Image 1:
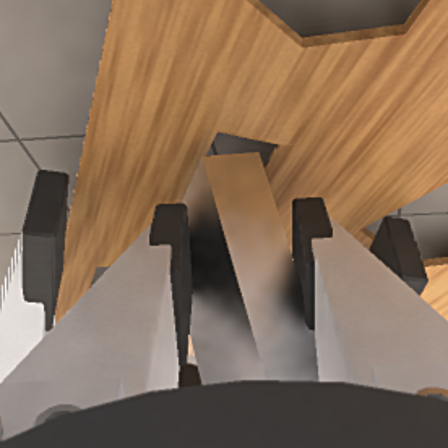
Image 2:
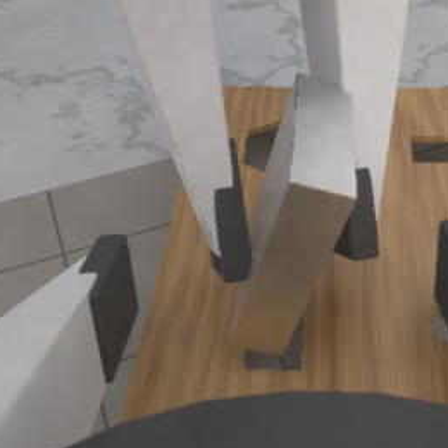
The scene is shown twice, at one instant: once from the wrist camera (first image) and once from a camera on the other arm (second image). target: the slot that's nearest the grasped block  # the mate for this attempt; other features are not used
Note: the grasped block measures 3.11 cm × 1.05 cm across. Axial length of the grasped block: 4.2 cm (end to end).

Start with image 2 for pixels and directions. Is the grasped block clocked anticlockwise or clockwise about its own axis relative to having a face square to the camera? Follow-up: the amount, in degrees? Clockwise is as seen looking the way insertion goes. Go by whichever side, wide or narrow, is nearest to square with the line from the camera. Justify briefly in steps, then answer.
Across its leading end, its midline runs from (237, 285) to (285, 296)
Square to the camera, that would run from (238, 282) to (284, 300)
So it's rolled about 12° anticlockwise
So: Anticlockwise, 12°

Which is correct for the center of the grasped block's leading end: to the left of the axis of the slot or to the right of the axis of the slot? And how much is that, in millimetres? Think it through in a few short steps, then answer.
Leading end at (261, 291), slot at (277, 304)
Gap along the axis ≈ 3.2 mm
Pushed straight in, it lands at (262, 301)
Its miss has a component of 14.2 px to the left
Scale that way ≈ 4.69 px/mm
Offset = 14.2 / 4.69 = 3.0 mm
So: Left, 3.0 mm

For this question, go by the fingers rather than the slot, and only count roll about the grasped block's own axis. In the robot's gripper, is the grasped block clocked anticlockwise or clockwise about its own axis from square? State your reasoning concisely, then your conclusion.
Across its leading end, its midline runs from (237, 285) to (285, 296)
Square in the fingers, that would run from (237, 292) to (284, 290)
So it's rolled about 18° clockwise
So: Clockwise

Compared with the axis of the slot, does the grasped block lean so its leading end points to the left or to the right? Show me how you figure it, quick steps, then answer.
Leading end at (261, 291)
30 mm back along its center line: (303, 184)
If it were straight, that would be at (252, 179)
The difference has a component of 50.1 px to the right
At about 5.66 px/mm, that's 50.1 / 5.66 = 8.9 mm
Its tail end leans asin(8.9 / 30) = 17° that way, so its leading end points to the left
So: Left

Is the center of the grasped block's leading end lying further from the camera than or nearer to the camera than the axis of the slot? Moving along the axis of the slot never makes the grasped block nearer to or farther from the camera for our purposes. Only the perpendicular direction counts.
Further

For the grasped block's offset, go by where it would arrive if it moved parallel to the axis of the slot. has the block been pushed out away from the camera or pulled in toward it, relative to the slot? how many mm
pushed out away from the camera, 1.2 mm
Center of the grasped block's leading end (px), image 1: (207, 198)
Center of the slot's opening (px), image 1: (223, 188)
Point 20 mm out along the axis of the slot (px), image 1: (219, 282)
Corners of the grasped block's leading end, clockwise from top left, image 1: (201, 155), (258, 151), (212, 232), (164, 237)
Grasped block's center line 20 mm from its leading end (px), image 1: (235, 294)
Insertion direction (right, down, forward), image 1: [0.02, -0.89, 0.45]
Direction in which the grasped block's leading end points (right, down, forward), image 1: [-0.27, -0.90, 0.36]
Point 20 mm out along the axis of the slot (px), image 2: (273, 236)
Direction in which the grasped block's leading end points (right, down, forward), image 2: [-0.28, 0.65, 0.71]
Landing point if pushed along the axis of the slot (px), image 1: (208, 183)
